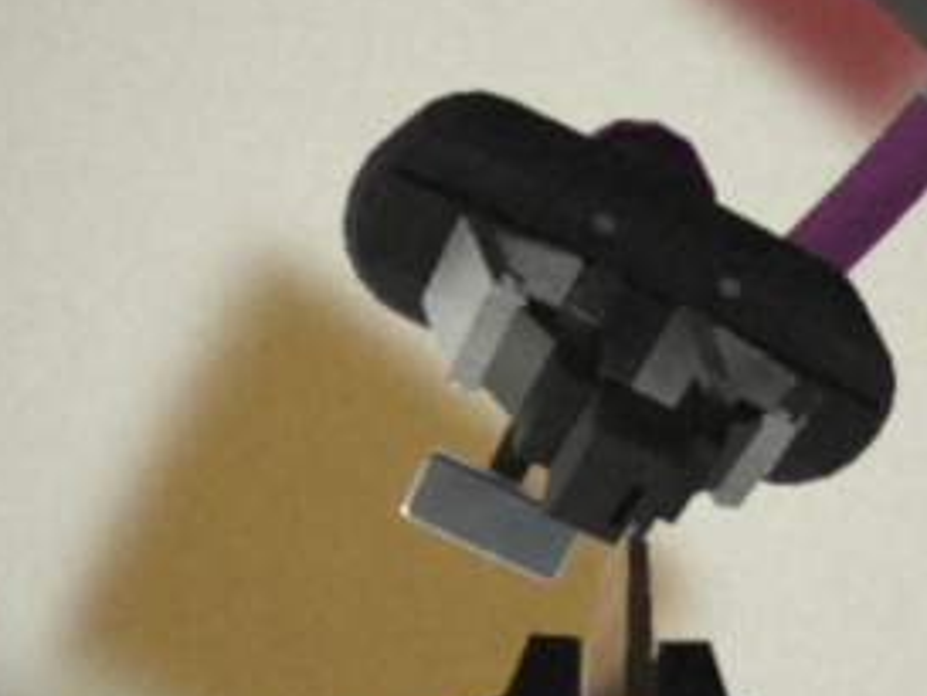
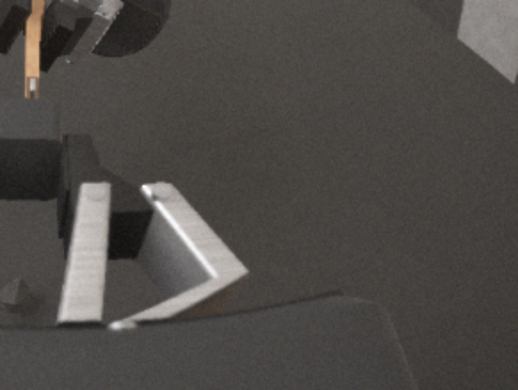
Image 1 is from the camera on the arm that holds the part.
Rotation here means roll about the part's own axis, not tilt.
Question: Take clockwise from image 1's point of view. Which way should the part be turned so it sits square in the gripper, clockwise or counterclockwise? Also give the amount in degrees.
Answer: Counterclockwise, 26.0 degrees

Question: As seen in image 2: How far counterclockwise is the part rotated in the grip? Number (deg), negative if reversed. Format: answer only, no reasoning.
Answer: 26.0

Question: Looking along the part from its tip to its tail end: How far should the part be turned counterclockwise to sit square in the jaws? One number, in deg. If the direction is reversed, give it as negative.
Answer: -26.0
